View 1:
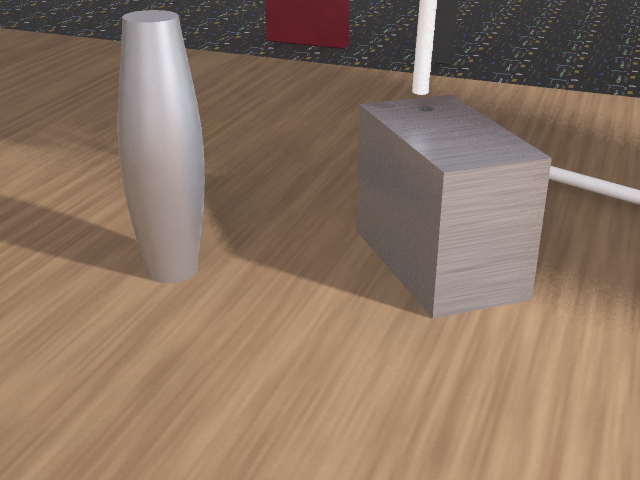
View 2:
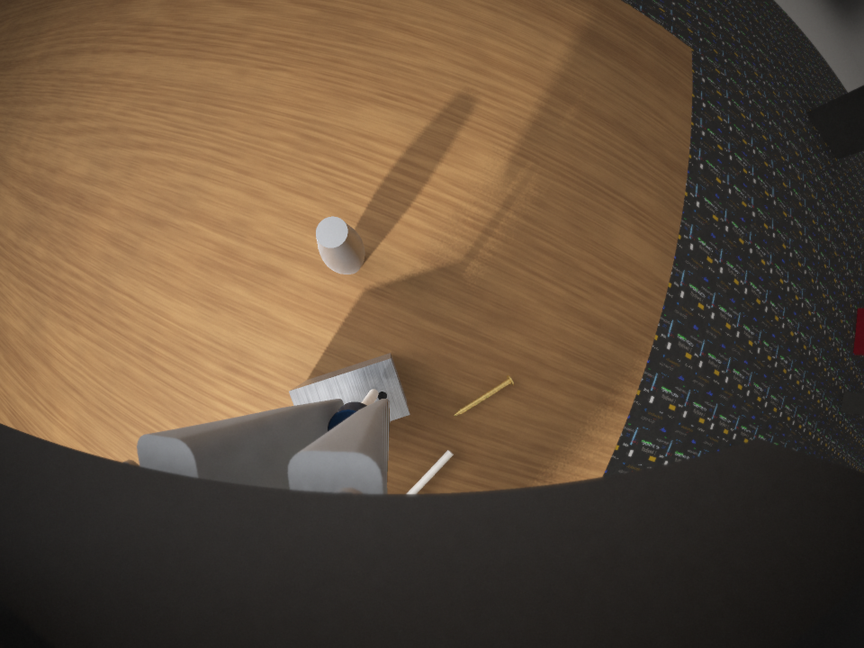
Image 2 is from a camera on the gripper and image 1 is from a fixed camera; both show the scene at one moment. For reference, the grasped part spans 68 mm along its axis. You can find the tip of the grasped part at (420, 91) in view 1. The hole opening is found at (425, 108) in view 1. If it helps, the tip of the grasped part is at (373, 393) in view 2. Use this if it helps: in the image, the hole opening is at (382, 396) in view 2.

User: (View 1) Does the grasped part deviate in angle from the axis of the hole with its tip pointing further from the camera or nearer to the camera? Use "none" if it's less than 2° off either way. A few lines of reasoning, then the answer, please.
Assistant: If it were straight, the grasped part would be seen about 73° from end-on
It's seen about 69° from end-on
Its back end leans 73 - 69 = 4° nearer to the camera, so its tip points further from the camera
Final answer: Further
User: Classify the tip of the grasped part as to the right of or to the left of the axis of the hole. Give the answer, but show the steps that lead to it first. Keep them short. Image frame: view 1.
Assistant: Tip at (420, 91), hole at (425, 108)
Gap along the axis ≈ 6.9 mm
Pushed straight in, it lands at (418, 113)
Its miss has a component of 6.2 px to the left
Scale that way ≈ 3.25 px/mm
Offset = 6.2 / 3.25 = 1.9 mm
Final answer: Left
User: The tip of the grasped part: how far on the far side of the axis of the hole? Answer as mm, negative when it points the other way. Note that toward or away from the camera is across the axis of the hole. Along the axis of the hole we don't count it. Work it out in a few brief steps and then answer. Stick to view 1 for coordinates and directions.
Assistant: Tip at (420, 91), hole at (425, 108)
Gap along the axis ≈ 6.9 mm
Pushed straight in, it lands at (418, 113)
Its miss has a component of 4.8 px nearer to the camera
Scale that way ≈ 1.04 px/mm
Offset = 4.8 / 1.04 = 4.6 mm
Final answer: -4.6
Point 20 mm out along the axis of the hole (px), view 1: (429, 45)
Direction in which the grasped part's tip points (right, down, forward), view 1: [-0.02, 0.85, 0.52]
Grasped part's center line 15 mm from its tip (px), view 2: (369, 399)
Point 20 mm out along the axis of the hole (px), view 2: (381, 403)
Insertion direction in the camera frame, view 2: [-0.11, 0.01, 0.99]
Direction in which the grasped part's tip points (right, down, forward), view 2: [-0.03, -0.01, 1.00]
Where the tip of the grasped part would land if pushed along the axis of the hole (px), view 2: (374, 391)
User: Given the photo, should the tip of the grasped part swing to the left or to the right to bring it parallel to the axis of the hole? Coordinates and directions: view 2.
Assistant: Left
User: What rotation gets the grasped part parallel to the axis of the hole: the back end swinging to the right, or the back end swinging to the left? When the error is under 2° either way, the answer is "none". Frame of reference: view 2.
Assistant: Right
